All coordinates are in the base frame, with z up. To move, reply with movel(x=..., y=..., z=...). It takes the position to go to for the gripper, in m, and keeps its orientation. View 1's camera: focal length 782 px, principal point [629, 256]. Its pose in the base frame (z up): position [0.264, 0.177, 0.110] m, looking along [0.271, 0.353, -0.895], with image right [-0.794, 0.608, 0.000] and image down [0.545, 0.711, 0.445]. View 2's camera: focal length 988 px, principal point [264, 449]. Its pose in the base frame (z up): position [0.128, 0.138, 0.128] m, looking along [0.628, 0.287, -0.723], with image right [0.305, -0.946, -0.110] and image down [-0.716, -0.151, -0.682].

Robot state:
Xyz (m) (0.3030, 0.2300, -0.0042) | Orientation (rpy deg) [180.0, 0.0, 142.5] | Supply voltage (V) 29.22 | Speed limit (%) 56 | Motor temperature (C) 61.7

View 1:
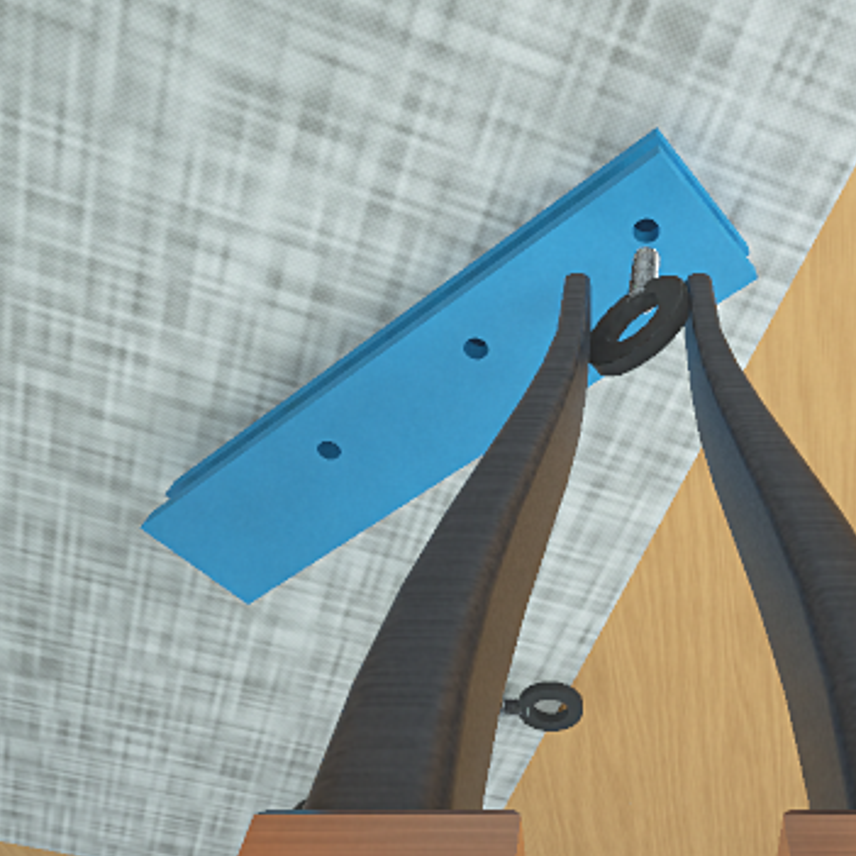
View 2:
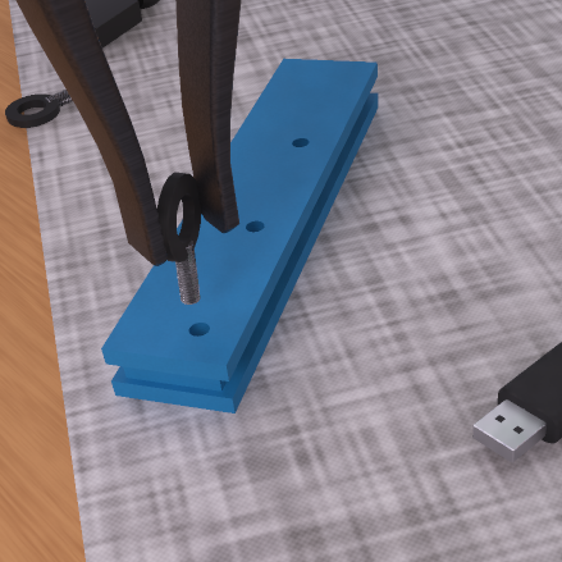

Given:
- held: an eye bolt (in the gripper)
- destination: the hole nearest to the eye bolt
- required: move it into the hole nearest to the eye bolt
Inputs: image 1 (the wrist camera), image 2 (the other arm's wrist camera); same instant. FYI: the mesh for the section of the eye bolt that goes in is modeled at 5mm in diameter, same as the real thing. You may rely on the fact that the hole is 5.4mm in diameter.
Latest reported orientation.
[180.0, 0.0, 142.5]

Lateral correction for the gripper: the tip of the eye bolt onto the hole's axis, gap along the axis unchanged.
movel(x=0.3020, y=0.2288, z=-0.0042)
